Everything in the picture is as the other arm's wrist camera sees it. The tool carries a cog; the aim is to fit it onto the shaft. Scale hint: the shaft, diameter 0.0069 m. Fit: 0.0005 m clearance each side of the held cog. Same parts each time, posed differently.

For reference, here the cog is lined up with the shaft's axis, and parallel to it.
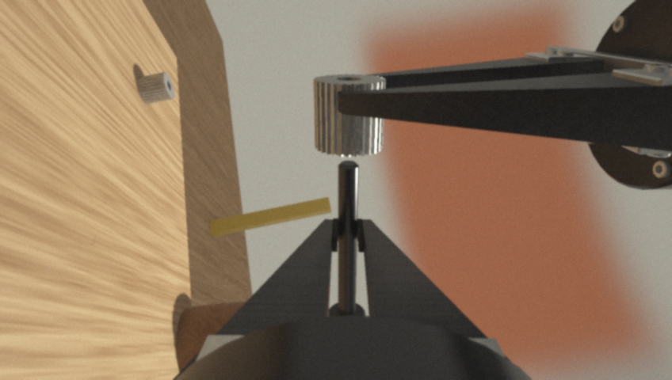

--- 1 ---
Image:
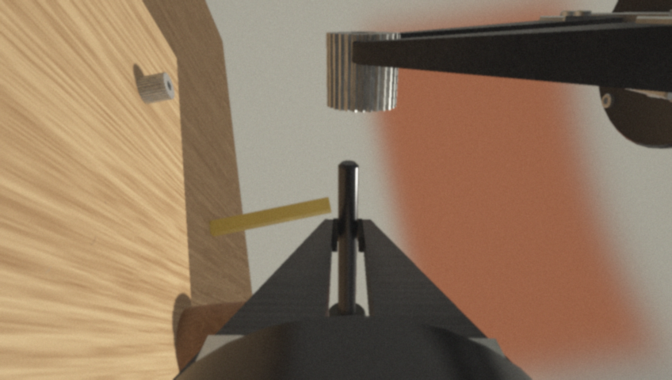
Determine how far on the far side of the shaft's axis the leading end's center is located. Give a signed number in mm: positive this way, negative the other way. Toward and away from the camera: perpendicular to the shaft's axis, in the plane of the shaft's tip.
2.2

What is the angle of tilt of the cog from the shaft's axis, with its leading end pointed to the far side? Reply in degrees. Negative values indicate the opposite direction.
0
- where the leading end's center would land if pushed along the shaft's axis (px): [360, 160]
